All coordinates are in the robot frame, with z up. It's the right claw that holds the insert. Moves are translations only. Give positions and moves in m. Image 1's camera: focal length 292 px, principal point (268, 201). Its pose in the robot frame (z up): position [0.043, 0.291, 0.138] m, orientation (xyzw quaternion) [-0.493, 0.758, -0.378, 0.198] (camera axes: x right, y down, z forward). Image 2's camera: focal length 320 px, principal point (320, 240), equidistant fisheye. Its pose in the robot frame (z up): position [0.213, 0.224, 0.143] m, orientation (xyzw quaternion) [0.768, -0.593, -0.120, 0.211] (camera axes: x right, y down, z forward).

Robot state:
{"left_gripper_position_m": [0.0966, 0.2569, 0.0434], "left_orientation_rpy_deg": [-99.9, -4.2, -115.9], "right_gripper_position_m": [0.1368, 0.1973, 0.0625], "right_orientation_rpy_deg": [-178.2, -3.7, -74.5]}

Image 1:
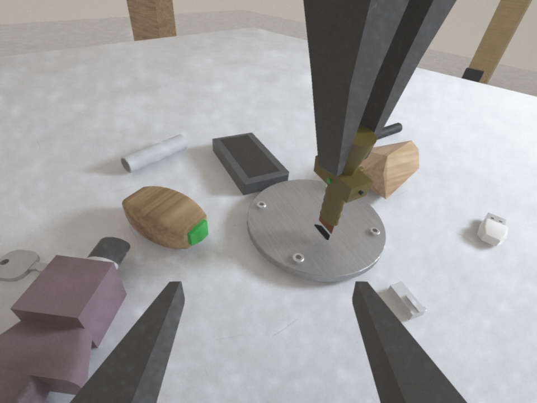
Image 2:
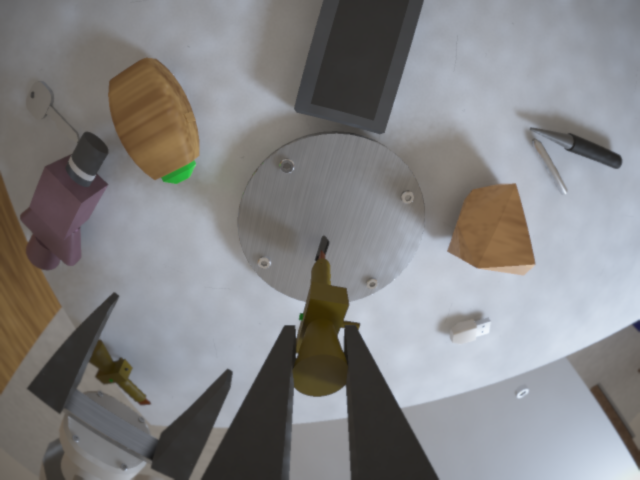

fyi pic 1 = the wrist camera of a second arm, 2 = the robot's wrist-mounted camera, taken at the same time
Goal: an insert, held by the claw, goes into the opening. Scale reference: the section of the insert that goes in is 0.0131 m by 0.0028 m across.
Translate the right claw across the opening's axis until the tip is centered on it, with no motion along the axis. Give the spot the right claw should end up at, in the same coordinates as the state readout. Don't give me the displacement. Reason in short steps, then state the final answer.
Now at [0.1368, 0.1973, 0.0625]
Move by [0.0027, -0.0008, 0.0000]
x: 0.1368 + 0.0027 = 0.1395
y: 0.1973 - 0.0008 = 0.1965
z: 0.0625 + 0.0000 = 0.0625
Answer: [0.1395, 0.1965, 0.0625]

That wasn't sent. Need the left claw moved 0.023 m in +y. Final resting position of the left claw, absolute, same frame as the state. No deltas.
[0.0966, 0.2799, 0.0434]
